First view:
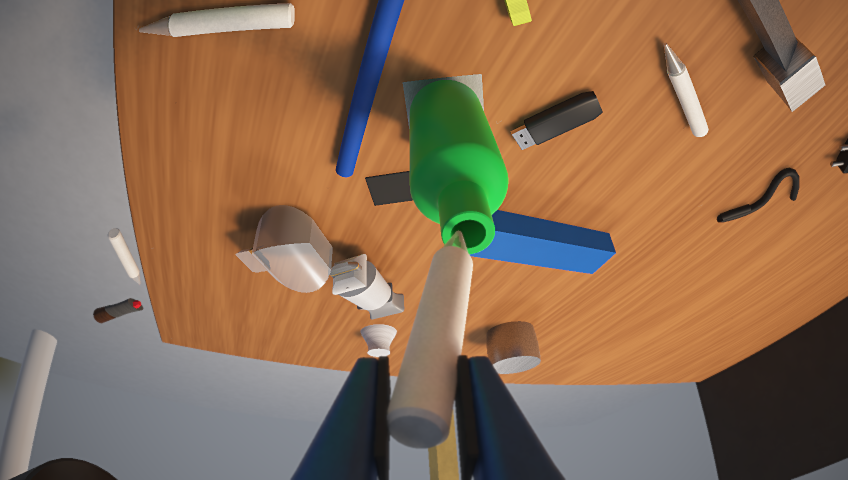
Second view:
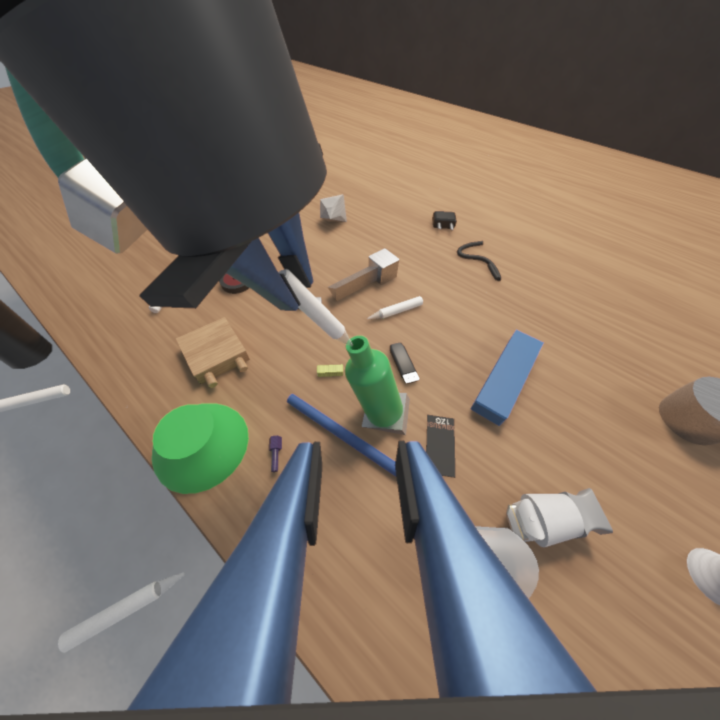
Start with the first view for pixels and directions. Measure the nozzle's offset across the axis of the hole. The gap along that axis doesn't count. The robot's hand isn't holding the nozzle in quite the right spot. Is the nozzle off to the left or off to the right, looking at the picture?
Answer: It's off to the left.

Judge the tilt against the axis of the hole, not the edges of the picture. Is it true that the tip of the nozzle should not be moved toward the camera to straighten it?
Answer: No

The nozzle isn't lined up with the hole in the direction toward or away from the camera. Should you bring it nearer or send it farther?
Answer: Farther

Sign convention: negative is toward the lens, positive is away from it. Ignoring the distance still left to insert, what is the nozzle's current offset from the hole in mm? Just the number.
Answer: -2.8

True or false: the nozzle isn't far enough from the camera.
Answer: True

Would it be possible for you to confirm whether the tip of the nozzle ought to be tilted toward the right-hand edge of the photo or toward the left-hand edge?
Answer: It ought to be tilted toward the left-hand edge.
